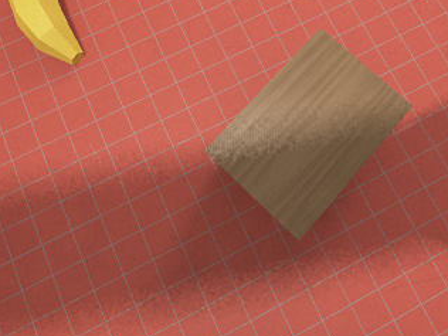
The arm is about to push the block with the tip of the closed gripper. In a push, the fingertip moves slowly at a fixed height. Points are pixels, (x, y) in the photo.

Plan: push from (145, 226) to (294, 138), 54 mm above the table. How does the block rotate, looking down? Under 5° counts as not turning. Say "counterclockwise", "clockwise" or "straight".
straight
